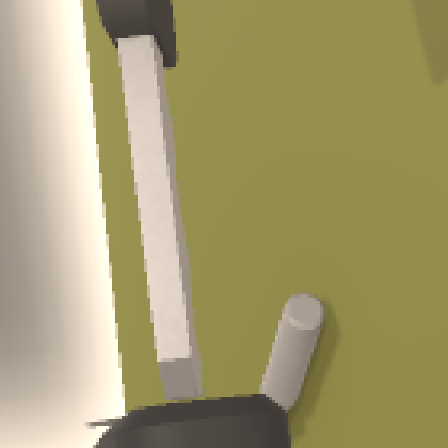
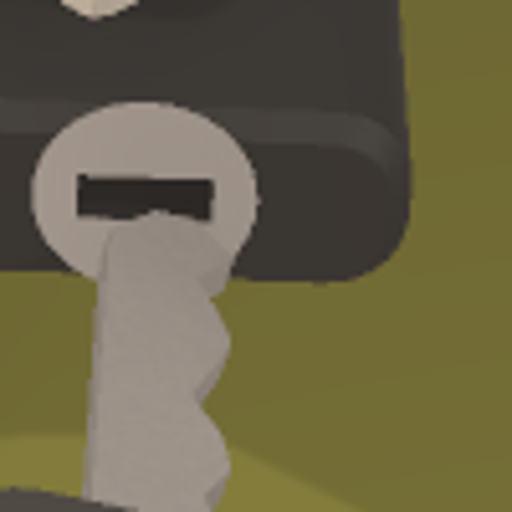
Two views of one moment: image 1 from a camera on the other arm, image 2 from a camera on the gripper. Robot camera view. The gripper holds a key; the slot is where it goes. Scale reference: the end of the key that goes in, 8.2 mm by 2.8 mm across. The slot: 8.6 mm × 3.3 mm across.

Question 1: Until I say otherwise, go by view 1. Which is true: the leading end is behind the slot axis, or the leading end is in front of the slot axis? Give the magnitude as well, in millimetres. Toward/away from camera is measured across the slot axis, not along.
behind, 1.8 mm
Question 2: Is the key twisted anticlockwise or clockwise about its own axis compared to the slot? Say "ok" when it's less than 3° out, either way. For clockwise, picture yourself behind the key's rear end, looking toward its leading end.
clockwise
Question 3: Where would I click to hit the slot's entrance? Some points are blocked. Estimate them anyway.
(170, 415)
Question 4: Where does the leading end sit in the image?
(184, 398)
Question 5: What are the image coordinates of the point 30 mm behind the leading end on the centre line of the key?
(139, 36)
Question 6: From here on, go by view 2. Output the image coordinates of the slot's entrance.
(144, 198)
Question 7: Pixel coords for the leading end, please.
(169, 232)
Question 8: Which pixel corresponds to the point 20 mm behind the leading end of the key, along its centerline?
(161, 436)
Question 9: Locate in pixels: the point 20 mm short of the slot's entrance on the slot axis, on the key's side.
(134, 400)
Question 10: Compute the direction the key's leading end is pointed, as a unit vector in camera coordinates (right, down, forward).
[0.03, -0.69, 0.72]
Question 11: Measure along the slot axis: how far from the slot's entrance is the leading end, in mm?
1.4 mm
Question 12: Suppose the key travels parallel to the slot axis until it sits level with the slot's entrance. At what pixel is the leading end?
(169, 219)
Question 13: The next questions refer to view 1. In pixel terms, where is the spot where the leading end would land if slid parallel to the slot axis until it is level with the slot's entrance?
(186, 414)
